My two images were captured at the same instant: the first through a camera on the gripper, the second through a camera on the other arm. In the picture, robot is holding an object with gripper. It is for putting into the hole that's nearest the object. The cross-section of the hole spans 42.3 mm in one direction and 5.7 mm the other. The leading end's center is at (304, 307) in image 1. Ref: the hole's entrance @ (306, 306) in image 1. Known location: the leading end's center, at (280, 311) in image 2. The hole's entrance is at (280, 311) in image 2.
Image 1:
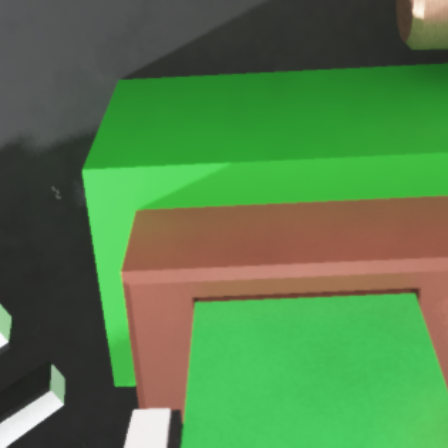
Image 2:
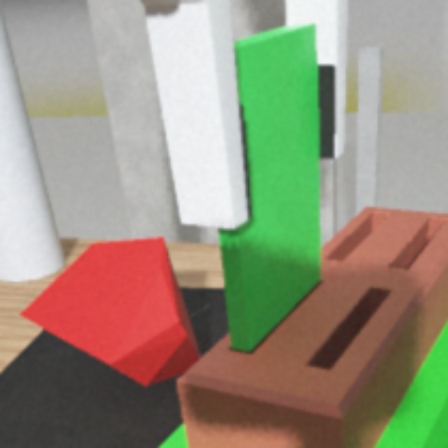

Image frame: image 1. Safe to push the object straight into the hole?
Yes. It's lined up and straight, so push it straight in.
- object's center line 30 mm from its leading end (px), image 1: (318, 428)
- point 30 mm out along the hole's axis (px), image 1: (321, 428)
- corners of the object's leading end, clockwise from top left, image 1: (195, 301), (414, 292), (414, 312), (196, 321)
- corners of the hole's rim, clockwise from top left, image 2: (228, 349), (304, 276), (324, 279), (250, 353)
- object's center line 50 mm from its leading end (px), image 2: (266, 82)
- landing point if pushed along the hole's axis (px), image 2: (280, 312)
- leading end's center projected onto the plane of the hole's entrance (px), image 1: (304, 306)
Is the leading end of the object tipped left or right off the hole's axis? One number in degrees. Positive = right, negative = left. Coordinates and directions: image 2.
0
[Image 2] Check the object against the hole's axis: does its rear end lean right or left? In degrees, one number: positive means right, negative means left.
0
